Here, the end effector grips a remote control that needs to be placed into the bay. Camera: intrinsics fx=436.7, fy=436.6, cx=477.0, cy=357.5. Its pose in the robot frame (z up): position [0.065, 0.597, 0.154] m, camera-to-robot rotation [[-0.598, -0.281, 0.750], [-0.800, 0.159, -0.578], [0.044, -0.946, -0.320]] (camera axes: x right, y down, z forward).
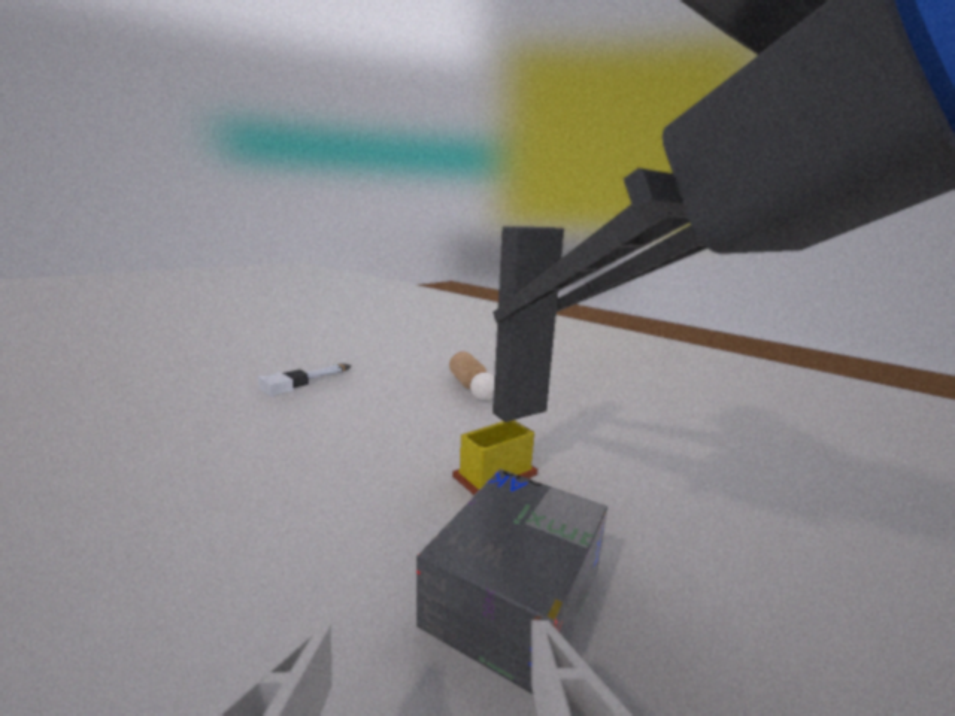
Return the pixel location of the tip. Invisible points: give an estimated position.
(519, 412)
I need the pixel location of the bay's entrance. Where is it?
(498, 433)
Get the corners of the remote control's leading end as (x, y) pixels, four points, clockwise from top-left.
(492, 413), (533, 403), (546, 411), (504, 422)
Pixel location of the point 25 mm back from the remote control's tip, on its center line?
(522, 374)
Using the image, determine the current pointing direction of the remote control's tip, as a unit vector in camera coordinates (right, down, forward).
[-0.04, 0.95, 0.32]
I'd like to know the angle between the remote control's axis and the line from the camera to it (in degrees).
64.3
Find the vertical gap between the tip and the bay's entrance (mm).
10
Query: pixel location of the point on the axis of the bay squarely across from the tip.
(499, 417)
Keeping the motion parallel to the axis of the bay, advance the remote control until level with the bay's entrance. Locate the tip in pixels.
(518, 427)
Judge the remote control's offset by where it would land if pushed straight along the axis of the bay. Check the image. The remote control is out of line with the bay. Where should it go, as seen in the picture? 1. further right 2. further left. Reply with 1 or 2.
2
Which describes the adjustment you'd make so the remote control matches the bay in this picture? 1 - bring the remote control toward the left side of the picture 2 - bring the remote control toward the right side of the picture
1
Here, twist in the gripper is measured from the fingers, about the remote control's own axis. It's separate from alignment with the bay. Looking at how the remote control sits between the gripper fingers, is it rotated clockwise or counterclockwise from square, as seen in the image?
Clockwise
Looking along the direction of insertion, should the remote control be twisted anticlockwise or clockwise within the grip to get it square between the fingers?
anticlockwise
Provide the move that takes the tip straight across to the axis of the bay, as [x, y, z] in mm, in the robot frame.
[1.5, 14.9, 0.0]
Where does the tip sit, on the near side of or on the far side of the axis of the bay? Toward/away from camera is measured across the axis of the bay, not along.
Far side
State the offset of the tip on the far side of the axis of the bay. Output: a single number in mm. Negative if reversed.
9
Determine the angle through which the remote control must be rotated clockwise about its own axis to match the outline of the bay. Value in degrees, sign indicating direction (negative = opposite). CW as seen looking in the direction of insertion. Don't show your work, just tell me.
-5.5
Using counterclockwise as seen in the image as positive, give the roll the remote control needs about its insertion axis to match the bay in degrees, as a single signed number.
5.5
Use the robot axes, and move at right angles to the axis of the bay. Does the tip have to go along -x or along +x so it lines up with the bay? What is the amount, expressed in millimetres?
2 mm +x
